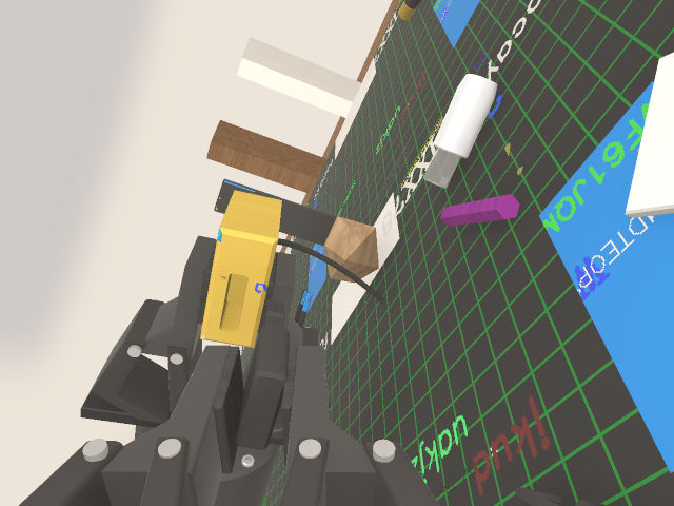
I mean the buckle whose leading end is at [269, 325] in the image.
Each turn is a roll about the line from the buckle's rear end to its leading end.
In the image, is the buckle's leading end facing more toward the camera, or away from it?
away
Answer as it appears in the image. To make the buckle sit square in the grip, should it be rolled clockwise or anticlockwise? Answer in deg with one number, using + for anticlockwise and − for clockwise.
+16
